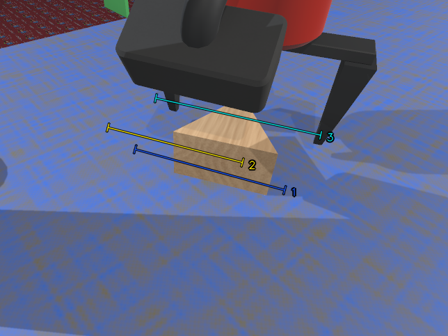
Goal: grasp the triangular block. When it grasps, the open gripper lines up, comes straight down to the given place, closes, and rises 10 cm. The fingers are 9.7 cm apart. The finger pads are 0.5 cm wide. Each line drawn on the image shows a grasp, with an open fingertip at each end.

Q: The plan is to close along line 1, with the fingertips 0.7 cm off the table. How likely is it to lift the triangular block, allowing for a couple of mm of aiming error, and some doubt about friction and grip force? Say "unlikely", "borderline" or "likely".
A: likely
